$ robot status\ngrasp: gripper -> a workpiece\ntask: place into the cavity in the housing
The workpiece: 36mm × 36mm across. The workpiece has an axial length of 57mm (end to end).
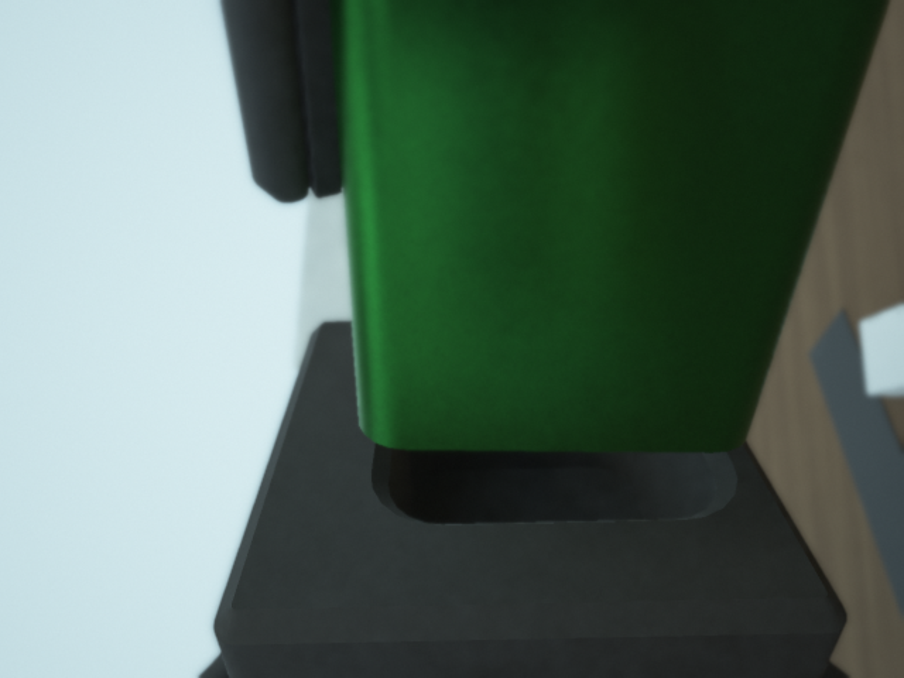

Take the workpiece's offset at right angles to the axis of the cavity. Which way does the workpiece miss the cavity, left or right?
left
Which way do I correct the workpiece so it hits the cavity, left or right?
right
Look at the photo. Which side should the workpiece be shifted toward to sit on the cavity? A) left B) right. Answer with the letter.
B
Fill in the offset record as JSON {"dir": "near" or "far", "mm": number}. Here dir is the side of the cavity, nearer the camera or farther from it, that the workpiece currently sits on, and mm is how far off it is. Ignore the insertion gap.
{"dir": "near", "mm": 13.4}
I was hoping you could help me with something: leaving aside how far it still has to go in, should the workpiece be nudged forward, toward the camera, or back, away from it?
back
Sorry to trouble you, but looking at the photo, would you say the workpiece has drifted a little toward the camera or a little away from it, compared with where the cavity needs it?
toward
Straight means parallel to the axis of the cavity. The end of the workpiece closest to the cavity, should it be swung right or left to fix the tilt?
It should be swung right.
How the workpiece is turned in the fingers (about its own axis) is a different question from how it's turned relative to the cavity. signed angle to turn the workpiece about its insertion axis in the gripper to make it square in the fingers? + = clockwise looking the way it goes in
-25°
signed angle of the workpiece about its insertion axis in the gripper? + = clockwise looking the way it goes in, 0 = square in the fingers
+25°
